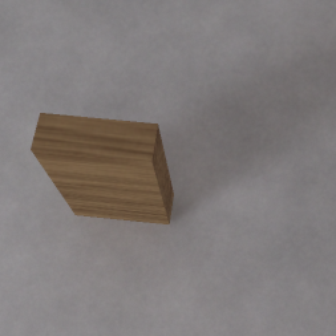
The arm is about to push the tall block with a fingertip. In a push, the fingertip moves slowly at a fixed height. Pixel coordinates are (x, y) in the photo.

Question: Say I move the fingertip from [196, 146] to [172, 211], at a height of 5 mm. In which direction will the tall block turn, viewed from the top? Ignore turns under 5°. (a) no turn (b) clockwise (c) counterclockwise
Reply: b
